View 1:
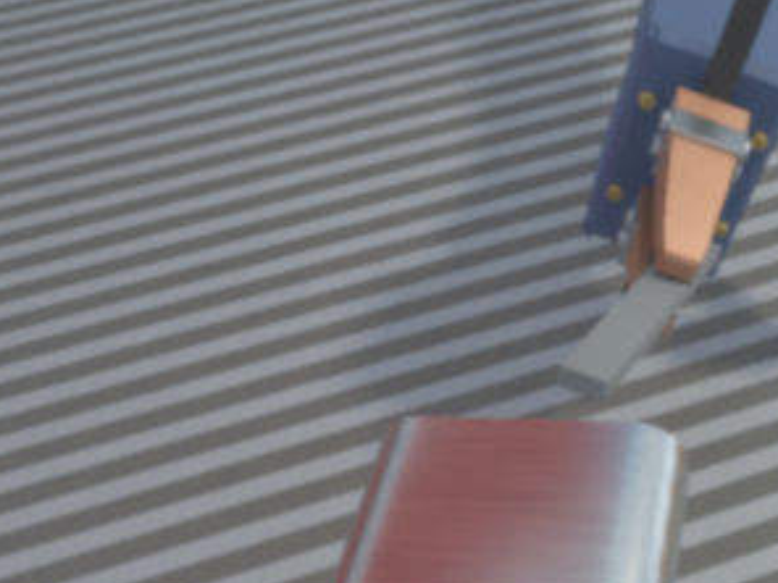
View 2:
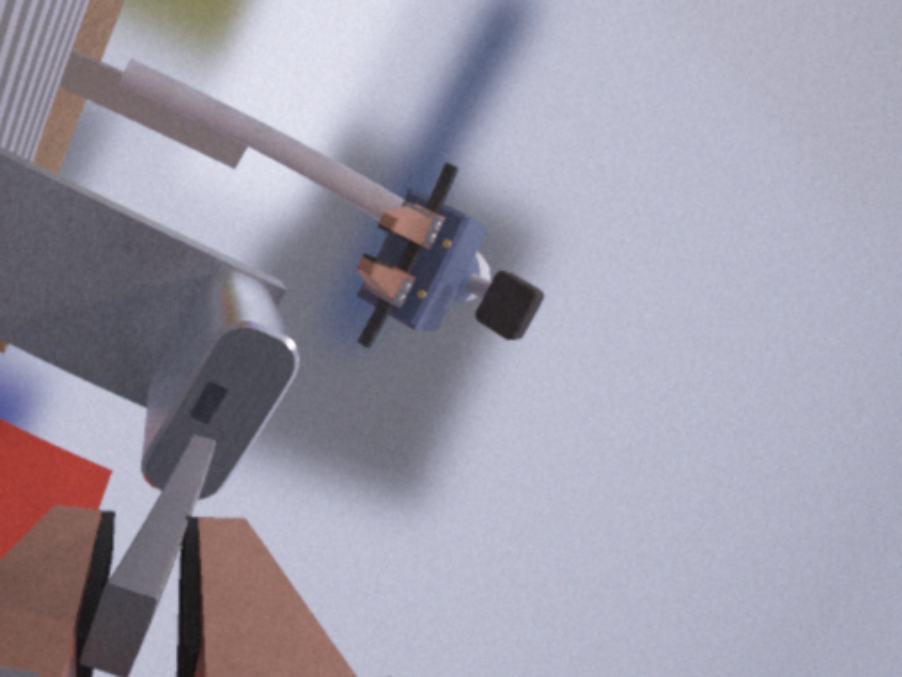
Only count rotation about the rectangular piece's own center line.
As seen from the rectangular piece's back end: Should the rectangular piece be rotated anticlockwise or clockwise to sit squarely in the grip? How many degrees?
11.4 deg anticlockwise
